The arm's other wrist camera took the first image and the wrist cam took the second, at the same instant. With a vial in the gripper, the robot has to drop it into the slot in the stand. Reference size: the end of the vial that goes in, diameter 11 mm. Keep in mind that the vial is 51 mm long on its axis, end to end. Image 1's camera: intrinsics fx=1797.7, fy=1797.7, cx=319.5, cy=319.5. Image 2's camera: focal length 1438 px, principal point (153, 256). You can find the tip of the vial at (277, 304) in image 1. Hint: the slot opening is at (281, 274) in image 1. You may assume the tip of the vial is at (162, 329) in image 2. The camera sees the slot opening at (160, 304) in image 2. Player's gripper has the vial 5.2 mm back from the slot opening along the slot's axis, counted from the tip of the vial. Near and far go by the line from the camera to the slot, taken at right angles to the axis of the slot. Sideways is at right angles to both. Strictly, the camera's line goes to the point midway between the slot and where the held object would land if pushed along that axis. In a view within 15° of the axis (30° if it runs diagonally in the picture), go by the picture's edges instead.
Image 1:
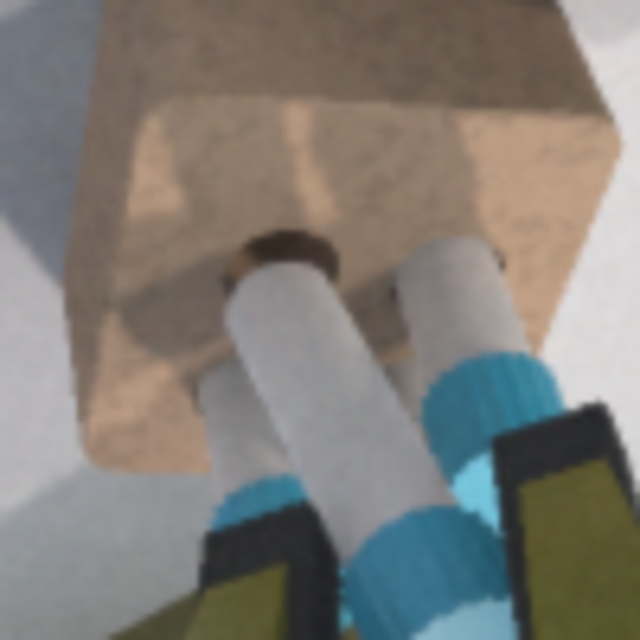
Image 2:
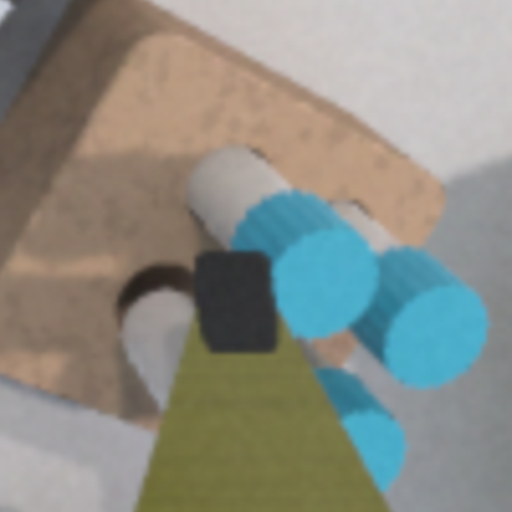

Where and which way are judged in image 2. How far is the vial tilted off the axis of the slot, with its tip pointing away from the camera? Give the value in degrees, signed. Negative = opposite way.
12
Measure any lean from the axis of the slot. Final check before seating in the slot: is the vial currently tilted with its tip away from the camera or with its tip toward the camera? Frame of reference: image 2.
It is tilted with its tip 12° away from the camera.
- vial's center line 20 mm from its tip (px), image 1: (343, 426)
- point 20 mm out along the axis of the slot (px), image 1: (317, 421)
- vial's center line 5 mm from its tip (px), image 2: (171, 341)
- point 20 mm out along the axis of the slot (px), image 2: (214, 378)
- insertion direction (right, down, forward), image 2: [-0.32, -0.41, 0.85]
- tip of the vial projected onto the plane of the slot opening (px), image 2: (149, 311)
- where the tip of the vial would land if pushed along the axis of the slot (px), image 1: (269, 268)
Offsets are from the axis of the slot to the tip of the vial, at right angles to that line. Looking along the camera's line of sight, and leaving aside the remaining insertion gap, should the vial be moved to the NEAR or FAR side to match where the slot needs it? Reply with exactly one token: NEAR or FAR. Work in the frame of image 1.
FAR
